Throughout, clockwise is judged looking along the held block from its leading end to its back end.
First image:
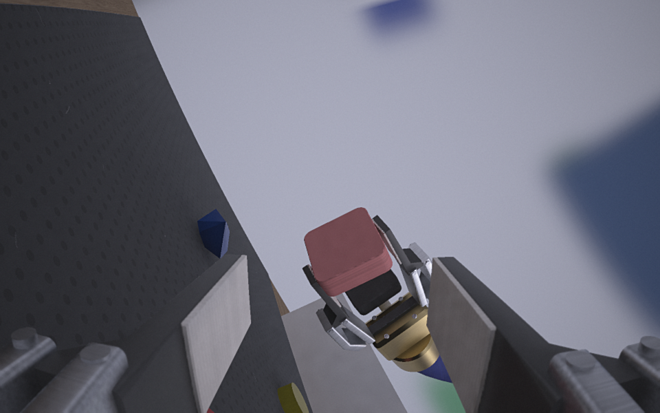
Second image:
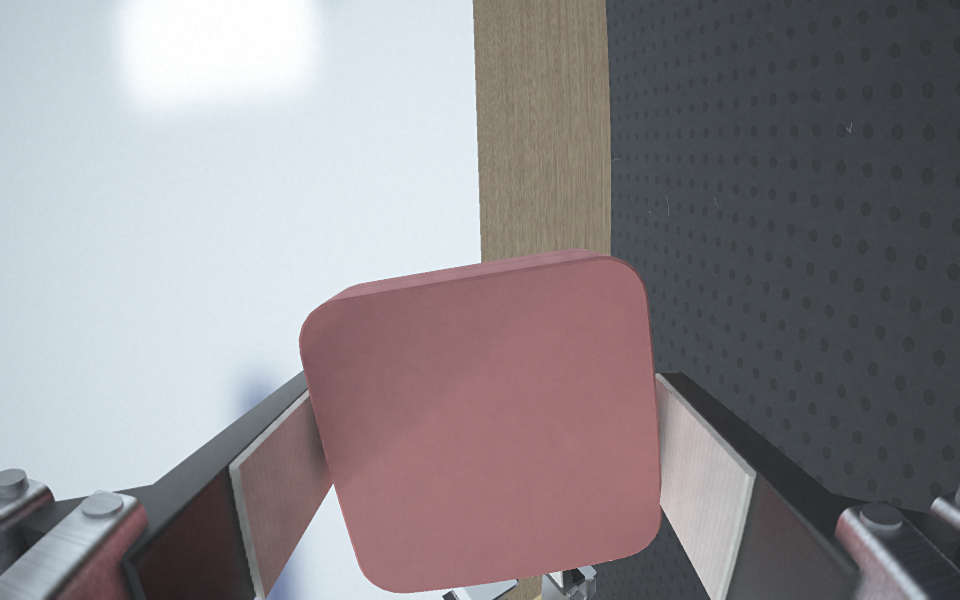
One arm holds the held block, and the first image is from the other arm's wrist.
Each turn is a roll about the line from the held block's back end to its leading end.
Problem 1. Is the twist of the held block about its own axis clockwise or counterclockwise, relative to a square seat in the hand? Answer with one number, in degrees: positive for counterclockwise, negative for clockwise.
-10
